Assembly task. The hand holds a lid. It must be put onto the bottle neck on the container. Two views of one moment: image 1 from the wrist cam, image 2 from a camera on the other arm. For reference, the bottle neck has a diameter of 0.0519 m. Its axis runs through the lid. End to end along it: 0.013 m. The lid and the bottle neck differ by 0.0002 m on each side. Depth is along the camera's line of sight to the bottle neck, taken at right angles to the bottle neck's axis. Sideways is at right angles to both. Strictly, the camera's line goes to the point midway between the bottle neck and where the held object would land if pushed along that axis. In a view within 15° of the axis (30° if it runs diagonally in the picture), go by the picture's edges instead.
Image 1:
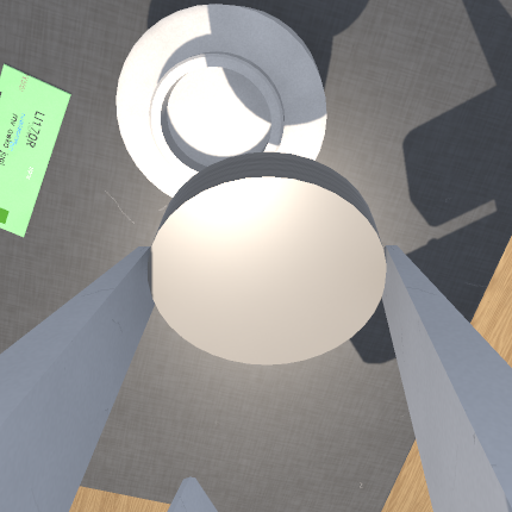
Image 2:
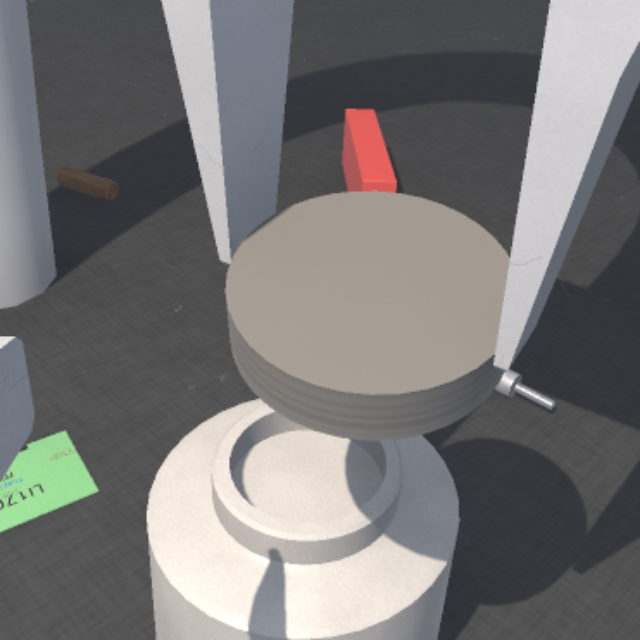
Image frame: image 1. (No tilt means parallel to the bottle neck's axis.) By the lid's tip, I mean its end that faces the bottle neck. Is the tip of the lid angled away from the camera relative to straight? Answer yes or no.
no
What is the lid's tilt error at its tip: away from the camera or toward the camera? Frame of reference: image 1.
The tip is off by 8° toward the camera.
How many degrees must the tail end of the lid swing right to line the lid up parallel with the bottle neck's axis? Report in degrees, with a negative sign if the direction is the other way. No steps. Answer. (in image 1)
-6
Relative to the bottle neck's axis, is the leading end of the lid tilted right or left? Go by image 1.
left
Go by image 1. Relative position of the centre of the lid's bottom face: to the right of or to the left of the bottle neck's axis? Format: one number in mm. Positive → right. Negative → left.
29
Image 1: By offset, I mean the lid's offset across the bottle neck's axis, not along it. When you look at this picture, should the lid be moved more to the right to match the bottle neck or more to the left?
left
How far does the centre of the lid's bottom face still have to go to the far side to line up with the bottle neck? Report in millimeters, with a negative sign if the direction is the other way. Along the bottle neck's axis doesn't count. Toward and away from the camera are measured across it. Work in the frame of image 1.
-9
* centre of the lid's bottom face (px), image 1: (269, 249)
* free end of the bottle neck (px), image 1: (216, 123)
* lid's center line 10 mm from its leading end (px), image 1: (268, 273)
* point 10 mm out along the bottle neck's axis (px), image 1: (211, 129)
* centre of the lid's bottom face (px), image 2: (372, 325)
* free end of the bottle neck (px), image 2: (308, 459)
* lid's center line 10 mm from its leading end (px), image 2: (374, 290)
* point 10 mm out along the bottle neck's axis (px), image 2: (310, 432)
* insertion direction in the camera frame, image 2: [-0.10, 0.86, 0.50]
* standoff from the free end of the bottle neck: 68 mm
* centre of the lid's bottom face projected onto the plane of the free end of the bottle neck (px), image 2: (350, 548)
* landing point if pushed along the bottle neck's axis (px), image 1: (279, 170)
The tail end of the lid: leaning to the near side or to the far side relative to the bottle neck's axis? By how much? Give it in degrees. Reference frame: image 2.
near side, 9°
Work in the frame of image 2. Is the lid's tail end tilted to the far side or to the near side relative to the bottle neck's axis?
near side
